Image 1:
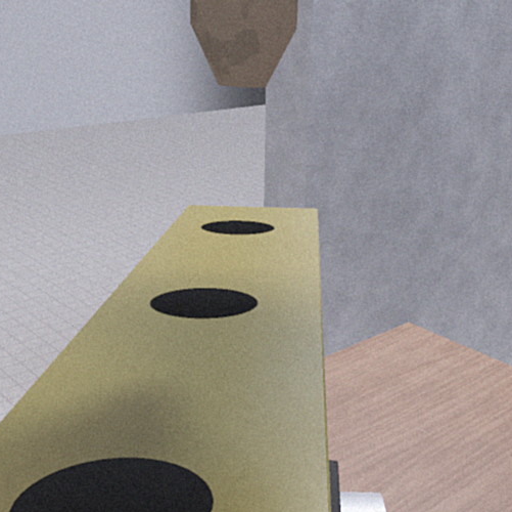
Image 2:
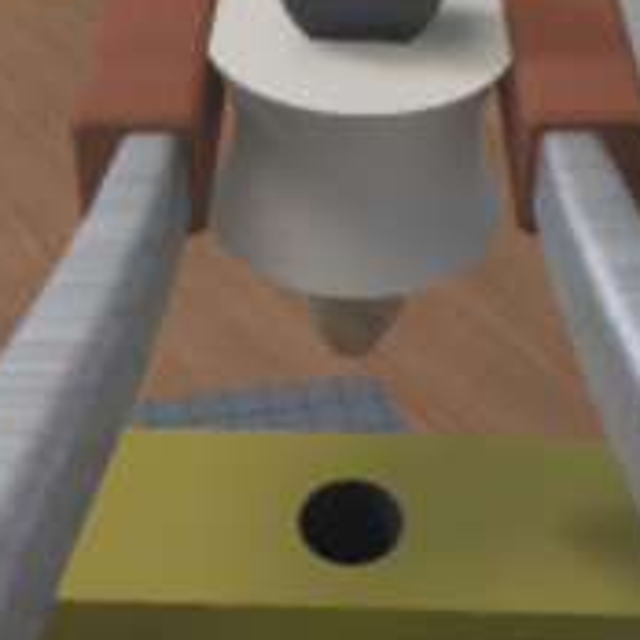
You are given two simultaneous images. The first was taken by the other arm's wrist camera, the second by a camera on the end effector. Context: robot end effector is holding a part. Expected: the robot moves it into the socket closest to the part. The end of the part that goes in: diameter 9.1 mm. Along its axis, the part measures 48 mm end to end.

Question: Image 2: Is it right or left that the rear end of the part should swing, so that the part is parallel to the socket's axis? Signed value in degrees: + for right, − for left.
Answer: -1

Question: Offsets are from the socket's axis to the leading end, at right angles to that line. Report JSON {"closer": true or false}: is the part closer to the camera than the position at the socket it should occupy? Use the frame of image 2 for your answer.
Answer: {"closer": false}

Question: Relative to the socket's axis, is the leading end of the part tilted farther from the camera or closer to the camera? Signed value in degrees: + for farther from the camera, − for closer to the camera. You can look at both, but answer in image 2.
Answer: -1
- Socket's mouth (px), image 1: (204, 302)
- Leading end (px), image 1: (242, 85)
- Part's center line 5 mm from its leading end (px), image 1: (243, 25)
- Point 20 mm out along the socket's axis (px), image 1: (202, 82)
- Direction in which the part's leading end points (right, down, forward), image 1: [-0.05, 0.95, 0.30]
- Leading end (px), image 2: (350, 342)
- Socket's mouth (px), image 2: (350, 521)
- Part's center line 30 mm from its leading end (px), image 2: (359, 60)
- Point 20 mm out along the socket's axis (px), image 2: (351, 368)
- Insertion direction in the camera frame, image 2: [0.00, 0.86, 0.51]
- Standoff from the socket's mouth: 19.8 mm
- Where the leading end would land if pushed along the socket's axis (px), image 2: (350, 492)
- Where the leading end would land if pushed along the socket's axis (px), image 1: (240, 302)
